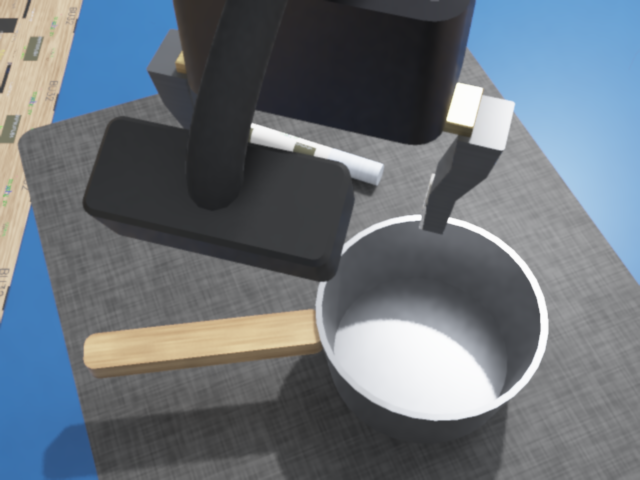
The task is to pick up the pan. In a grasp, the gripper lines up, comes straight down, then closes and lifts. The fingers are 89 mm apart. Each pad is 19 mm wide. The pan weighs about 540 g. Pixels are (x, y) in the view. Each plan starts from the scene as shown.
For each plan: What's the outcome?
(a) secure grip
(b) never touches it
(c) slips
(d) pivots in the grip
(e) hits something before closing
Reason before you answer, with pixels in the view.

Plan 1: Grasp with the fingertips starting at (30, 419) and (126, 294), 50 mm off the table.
Way in: clear.
The fingers overlap it by 7 mm from their tips.
They meet a corner or a slope.
That's too steep for friction to hold.
Answer: c

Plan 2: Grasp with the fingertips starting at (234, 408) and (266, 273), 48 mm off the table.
Way in: clear.
The fingers overlap it by 9 mm from their tips.
Width at the pads: 27 mm
Once gripped, the pads press on it about 15° from head-on.
Weight: about 540 g
Center of mass: (409, 339), 97 mm horizontally from the middle of where it's gripped
That's more twist than the pads can resist.
Answer: d
